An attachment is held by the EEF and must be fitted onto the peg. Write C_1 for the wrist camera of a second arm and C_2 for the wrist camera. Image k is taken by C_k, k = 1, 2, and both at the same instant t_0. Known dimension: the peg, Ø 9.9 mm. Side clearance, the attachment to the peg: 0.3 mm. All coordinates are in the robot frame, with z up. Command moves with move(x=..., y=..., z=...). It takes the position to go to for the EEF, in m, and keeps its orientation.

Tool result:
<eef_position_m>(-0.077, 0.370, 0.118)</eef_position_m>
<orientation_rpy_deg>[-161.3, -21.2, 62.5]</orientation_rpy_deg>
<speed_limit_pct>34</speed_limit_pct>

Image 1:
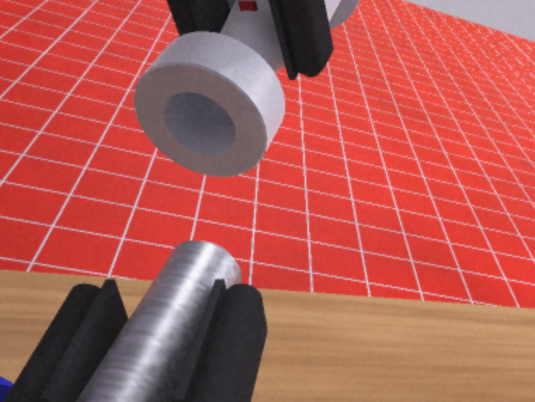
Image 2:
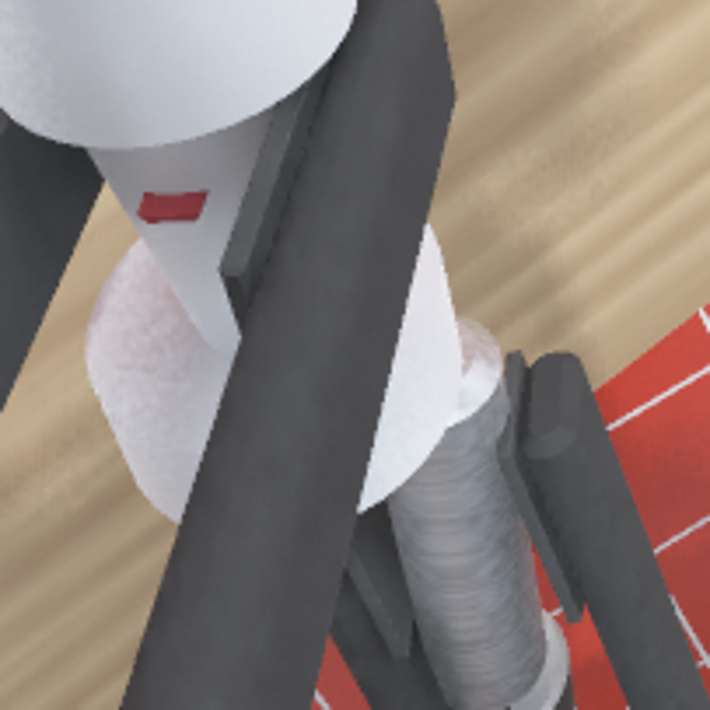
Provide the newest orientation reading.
[-161.3, -21.2, 62.5]
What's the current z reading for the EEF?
0.118 m
